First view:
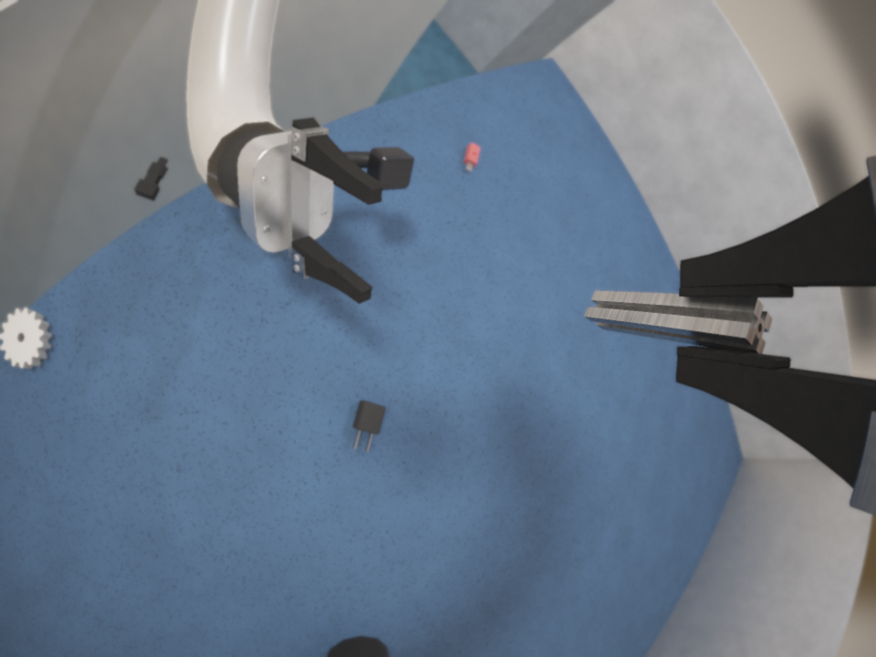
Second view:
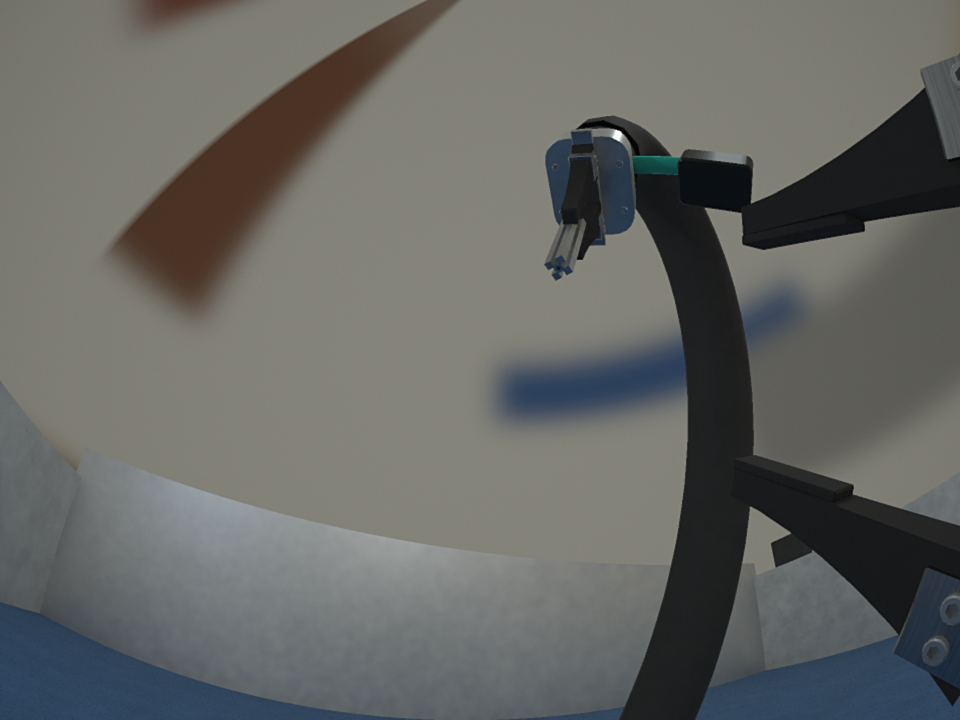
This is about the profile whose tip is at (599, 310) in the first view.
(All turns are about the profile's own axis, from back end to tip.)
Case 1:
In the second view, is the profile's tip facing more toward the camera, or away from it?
toward
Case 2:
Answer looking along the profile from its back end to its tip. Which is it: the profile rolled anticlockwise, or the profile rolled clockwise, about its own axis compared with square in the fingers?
clockwise
